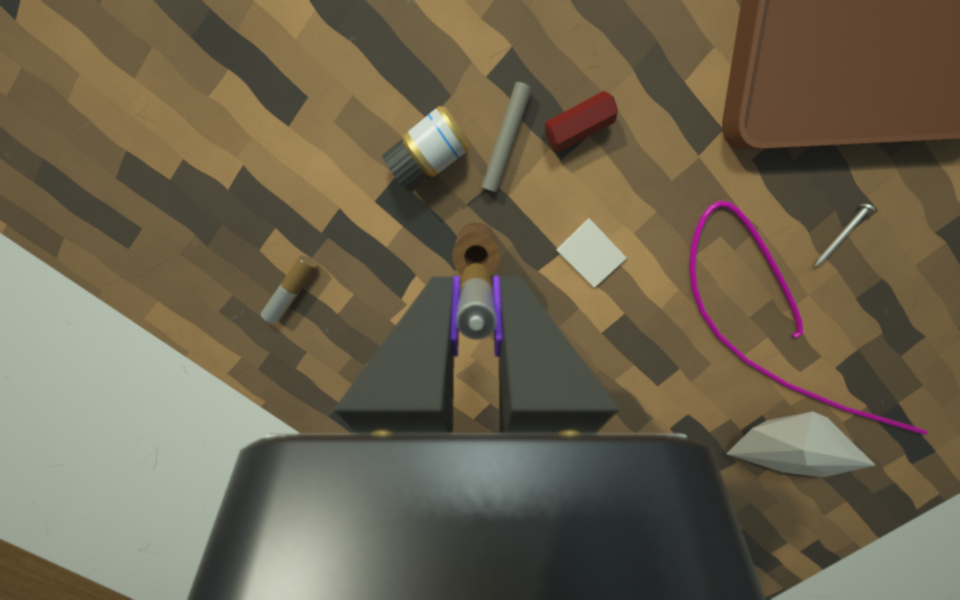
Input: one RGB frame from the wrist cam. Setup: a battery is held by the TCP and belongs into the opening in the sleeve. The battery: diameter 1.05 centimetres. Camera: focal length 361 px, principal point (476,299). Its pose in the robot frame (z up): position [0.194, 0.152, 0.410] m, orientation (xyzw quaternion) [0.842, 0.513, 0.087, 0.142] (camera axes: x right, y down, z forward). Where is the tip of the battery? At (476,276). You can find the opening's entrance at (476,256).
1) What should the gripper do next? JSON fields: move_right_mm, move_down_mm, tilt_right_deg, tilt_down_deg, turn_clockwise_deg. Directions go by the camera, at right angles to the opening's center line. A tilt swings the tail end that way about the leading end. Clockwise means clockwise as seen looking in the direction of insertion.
{"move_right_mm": 0.0, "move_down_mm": 0.0, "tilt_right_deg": 0, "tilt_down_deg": 0, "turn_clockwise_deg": 0}
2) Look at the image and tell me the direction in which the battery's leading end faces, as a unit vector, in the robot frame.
[0.00, 0.00, -1.00]
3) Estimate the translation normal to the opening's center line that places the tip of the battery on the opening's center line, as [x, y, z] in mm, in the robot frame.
[0.0, 0.0, 0.0]
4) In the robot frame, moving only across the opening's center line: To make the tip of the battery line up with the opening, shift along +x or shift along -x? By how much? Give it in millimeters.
0.0 mm
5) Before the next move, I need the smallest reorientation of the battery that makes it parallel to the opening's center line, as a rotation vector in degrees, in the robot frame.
[0, 0, 0]
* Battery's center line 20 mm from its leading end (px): (476,293)
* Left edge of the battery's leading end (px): (462,276)
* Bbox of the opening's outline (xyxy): [464, 244, 488, 268]
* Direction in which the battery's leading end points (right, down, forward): [0.00, -0.32, 0.95]
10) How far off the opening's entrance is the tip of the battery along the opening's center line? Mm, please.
Unclear from nearly end-on: probably 25 to 43 mm. A look from the side would help.
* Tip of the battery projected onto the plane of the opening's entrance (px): (476,256)
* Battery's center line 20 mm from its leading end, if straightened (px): (476,293)
